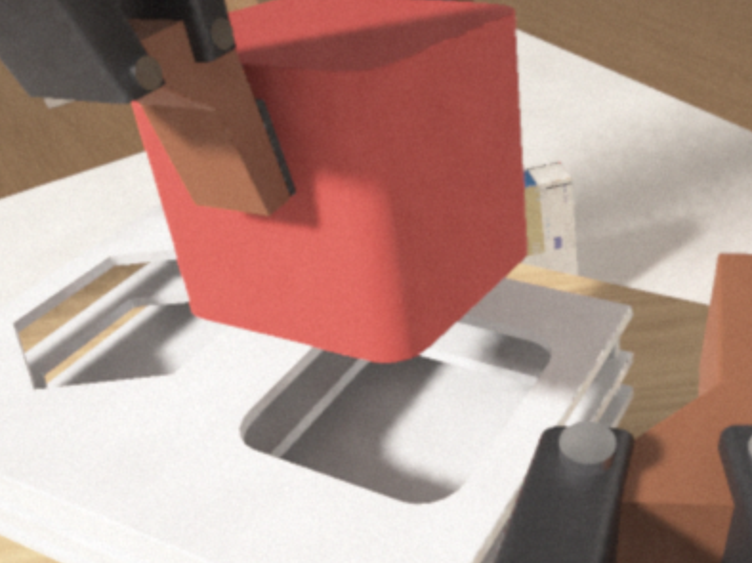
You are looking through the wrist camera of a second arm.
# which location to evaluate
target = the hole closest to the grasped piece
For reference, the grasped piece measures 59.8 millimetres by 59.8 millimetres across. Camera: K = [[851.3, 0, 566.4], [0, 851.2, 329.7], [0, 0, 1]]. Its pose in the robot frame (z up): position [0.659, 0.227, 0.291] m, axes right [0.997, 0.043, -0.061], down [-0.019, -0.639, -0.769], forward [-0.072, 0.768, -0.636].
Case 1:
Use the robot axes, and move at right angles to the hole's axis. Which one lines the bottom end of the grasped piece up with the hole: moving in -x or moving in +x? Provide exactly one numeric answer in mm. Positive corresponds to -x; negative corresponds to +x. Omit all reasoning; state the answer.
-1
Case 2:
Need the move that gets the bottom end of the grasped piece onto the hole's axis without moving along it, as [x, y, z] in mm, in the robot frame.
[0.6, 0.9, 0.0]
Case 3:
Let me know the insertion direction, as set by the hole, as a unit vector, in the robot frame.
[0.00, 0.00, -1.00]
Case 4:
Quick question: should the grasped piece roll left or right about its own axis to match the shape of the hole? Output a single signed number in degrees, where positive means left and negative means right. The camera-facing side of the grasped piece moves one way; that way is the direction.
+1
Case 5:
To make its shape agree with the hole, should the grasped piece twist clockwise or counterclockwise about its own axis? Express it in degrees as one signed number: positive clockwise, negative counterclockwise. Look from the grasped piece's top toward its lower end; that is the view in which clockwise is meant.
+1
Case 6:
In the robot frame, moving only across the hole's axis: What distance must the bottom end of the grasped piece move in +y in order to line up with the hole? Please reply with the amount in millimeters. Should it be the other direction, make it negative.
+1
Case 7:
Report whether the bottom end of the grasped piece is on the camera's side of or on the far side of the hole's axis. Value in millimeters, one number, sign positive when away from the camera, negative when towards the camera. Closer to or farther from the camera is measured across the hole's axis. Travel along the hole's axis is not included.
-1
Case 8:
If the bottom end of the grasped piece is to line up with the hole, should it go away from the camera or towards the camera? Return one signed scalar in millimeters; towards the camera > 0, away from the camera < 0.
-1
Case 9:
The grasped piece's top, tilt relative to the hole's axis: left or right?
Right
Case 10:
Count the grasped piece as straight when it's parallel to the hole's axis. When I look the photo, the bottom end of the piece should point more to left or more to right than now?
right
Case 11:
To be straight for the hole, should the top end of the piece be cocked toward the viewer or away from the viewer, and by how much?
Toward the viewer, 7°
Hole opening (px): x=400, y=386
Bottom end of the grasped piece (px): x=369, y=277
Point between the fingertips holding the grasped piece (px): x=356, y=116
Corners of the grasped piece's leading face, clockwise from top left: x=174, y=313, x=342, y=211, x=540, y=245, x=406, y=370
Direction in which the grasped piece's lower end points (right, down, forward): [0.02, 0.86, 0.52]
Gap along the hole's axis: 36 mm
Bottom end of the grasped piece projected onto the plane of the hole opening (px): x=397, y=388
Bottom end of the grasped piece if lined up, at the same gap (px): x=372, y=274
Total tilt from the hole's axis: 9 degrees
